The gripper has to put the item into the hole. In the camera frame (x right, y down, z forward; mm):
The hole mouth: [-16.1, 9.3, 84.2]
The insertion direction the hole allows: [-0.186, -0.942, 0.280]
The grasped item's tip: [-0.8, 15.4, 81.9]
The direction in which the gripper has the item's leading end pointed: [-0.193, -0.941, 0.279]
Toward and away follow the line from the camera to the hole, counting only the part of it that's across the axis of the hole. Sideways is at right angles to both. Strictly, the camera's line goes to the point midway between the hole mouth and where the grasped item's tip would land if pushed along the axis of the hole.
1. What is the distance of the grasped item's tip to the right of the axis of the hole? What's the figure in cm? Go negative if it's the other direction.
1.38

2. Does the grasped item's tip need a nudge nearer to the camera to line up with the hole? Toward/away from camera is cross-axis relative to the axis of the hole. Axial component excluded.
No

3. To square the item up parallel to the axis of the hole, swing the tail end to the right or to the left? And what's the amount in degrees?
0°
